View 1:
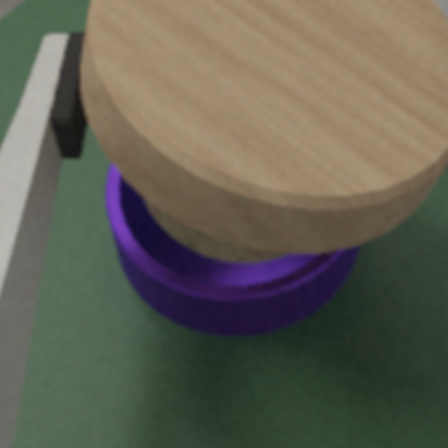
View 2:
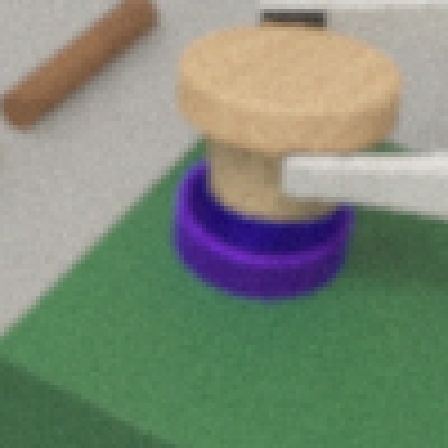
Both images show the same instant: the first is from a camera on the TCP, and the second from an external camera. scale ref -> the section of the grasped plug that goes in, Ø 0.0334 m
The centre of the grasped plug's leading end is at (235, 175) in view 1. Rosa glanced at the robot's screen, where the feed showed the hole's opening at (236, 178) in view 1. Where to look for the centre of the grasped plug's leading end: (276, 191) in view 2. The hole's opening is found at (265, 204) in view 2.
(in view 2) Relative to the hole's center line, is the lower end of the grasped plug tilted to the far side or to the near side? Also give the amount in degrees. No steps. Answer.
14° to the near side
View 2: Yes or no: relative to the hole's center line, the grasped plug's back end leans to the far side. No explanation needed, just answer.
yes
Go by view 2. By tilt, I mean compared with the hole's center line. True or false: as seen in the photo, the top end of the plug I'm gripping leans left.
True
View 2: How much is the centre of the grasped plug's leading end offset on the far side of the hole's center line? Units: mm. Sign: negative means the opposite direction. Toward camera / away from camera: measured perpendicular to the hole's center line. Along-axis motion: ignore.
0.5
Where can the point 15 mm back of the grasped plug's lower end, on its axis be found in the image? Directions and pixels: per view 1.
(261, 109)
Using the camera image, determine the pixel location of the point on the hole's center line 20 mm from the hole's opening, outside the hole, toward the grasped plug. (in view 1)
(230, 89)
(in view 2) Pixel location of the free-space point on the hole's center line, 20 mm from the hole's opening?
(277, 132)
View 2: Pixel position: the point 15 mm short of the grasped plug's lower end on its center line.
(283, 127)
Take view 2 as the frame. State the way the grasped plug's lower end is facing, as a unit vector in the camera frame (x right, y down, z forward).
[-0.02, 0.89, 0.45]
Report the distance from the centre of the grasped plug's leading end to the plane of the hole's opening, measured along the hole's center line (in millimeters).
3.7
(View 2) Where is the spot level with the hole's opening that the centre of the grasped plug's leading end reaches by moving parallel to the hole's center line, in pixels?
(274, 203)
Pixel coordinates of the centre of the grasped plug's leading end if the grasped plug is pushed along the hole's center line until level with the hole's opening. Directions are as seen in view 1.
(236, 189)
